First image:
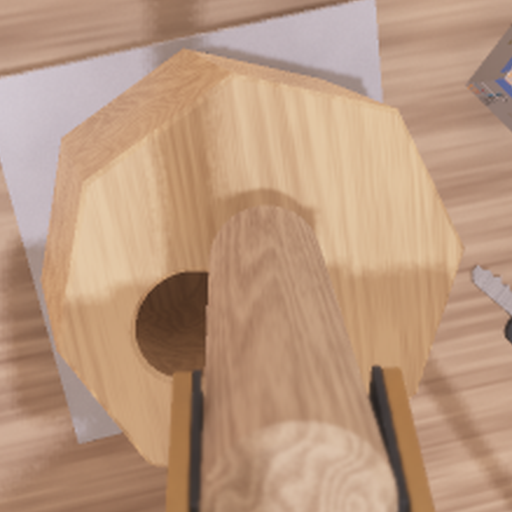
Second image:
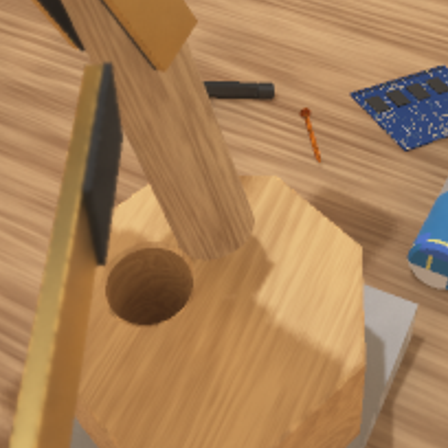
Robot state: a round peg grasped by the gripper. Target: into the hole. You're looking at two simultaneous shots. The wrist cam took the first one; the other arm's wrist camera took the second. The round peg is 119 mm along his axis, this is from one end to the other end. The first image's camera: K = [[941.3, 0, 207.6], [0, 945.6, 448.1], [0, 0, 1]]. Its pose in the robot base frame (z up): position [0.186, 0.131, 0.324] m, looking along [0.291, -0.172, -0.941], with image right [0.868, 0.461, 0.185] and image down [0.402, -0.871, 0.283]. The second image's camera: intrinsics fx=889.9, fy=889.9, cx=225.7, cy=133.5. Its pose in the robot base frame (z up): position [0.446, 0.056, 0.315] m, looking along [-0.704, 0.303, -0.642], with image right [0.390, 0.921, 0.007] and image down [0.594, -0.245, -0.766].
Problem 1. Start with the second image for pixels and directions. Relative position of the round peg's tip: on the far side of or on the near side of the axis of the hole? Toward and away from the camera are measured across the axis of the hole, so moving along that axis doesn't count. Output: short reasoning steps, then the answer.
The second image: tip at x=217, y=231, hole at x=148, y=282
The first image: tip at x=264, y=259, hole at x=193, y=328
Let g be the gap along the axis, d the offset away from the second image's camera, and s the offset to the right in the second image
s ≈ 27.3 mm
In the second image it looks 9.7 mm out along the axis: 0.53 g + 0.85 d - 0.07 s = 9.7
In the first image it looks -5.6 mm out along the axis: 0.41 g - 0.85 d - 0.33 s = -5.6
Solving: g = 16.0 mm, d = 3.7 mm
Answer: far side
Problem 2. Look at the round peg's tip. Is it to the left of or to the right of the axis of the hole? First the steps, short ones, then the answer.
Tip at x=217, y=231, hole at x=148, y=282
Gap along the axis ≈ 16.0 mm
Pushed straight in, it lands at x=221, y=256
Its miss has a component of 76.6 px right
Scale that way ≈ 2.81 px/mm
Offset = 76.6 / 2.81 = 27.3 mm
Answer: right
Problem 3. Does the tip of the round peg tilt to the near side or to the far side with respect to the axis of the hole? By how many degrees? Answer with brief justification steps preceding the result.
If it were straight, the round peg would be seen about 34° from end-on
It's seen about 44° from end-on
Its rear end leans 44 - 34 = 10° to the far side, so its tip points to the near side
Answer: 10° to the near side
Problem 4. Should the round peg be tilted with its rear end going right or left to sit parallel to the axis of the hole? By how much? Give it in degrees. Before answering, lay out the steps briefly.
Tip at x=217, y=231
50 mm back along its center line: x=172, y=127
If it were straight, that would be at x=202, y=140
The difference has a component of 25.3 px left
At about 3.27 px/mm, that's 25.3 / 3.27 = 7.7 mm
Its rear end leans asin(7.7 / 50) = 9° that way, so its tip points right
Answer: 9° right
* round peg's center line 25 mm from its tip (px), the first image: x=269, y=292
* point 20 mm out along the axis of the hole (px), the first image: x=209, y=356
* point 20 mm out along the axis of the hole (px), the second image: x=139, y=252
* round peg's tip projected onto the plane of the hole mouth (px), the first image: x=248, y=241
